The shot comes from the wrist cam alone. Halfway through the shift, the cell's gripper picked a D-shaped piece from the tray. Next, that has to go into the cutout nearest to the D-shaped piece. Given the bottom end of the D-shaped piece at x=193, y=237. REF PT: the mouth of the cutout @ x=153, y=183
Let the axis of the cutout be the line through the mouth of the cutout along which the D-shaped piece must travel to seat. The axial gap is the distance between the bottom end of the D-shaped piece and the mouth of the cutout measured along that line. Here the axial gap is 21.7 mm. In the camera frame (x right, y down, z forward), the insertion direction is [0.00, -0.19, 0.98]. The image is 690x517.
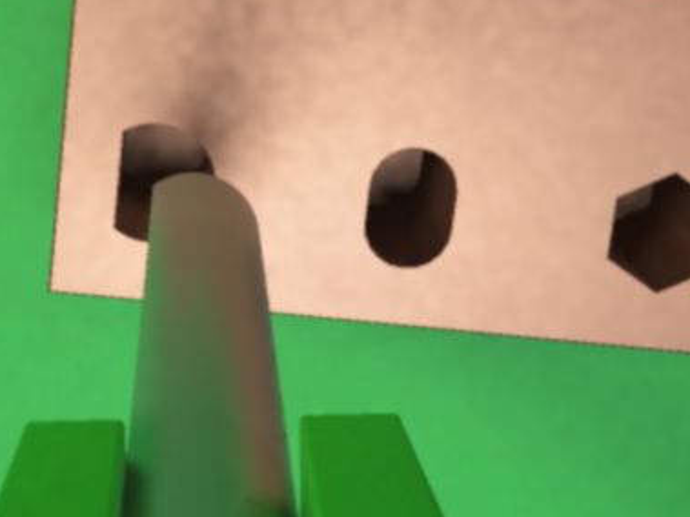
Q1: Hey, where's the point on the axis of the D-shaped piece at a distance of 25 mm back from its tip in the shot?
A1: x=192, y=309
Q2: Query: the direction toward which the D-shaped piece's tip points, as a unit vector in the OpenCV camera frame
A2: [0.00, -0.19, 0.98]
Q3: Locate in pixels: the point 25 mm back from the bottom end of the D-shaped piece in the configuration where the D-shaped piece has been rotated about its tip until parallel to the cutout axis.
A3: x=192, y=309
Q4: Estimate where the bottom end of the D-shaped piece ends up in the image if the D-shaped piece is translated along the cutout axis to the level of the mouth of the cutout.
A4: x=193, y=188
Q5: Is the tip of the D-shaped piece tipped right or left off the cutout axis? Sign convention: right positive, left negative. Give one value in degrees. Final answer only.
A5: 0
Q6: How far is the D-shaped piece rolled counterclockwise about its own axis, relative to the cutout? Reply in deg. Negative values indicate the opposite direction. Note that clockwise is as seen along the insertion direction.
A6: +7
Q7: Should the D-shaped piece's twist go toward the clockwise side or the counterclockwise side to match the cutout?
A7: clockwise
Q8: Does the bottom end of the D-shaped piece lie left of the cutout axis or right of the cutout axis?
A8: Right
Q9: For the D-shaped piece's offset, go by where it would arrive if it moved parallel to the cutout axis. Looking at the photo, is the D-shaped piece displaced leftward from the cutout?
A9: No
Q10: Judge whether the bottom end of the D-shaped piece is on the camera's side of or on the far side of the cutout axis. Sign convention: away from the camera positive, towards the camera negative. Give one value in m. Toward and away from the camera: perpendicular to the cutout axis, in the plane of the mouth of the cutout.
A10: 0.000
